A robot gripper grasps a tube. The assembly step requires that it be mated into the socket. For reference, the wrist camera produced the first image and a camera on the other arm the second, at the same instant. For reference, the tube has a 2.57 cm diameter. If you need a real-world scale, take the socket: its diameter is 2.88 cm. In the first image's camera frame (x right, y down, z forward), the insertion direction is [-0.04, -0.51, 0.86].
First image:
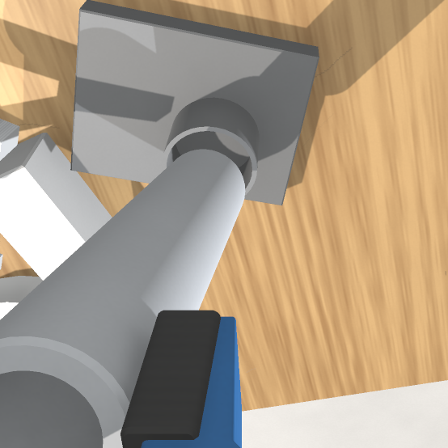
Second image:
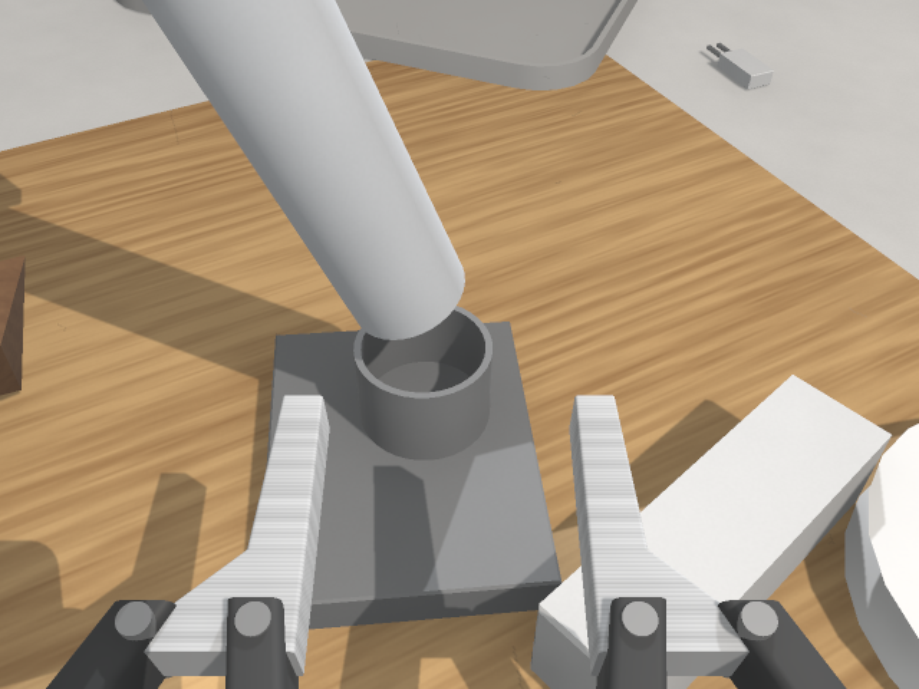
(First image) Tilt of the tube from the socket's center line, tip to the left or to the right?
Right

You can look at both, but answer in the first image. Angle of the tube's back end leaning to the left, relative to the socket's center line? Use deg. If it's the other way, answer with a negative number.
7

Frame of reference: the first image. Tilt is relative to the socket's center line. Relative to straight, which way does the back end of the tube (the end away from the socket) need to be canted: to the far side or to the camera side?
Far side

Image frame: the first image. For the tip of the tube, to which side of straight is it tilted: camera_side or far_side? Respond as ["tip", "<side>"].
["tip", "far_side"]

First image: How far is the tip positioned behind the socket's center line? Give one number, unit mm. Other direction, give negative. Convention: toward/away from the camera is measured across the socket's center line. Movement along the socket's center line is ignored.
-3
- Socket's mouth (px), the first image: [209, 168]
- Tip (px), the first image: [204, 189]
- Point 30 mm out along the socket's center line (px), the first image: [199, 221]
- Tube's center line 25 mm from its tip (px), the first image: [189, 210]
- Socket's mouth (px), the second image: [423, 346]
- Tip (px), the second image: [408, 291]
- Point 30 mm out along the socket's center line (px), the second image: [420, 243]
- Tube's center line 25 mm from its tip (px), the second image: [363, 212]
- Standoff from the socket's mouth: 17 mm
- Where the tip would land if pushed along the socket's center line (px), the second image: [410, 348]
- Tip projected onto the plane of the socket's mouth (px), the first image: [209, 160]

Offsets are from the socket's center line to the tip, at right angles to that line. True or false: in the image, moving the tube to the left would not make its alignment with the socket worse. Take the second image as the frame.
False

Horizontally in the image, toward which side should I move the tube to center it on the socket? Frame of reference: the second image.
The right.
